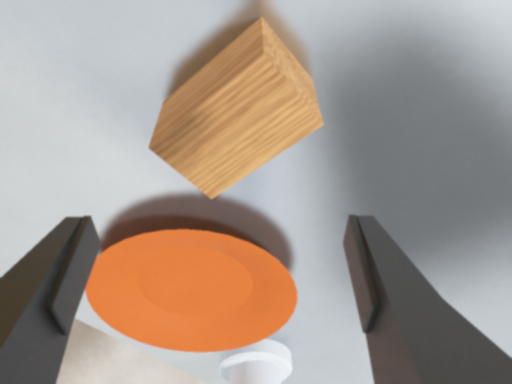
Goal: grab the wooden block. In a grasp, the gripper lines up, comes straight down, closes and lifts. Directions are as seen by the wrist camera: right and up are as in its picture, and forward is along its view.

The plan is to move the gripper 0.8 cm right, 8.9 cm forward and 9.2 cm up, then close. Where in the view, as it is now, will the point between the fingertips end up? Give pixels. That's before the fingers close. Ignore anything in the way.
(249, 44)

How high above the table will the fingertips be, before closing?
2.9 cm

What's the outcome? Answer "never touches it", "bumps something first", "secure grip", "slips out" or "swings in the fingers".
slips out

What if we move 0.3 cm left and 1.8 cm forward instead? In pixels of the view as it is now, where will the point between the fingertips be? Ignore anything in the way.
(217, 224)

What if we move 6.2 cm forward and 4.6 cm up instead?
(232, 120)
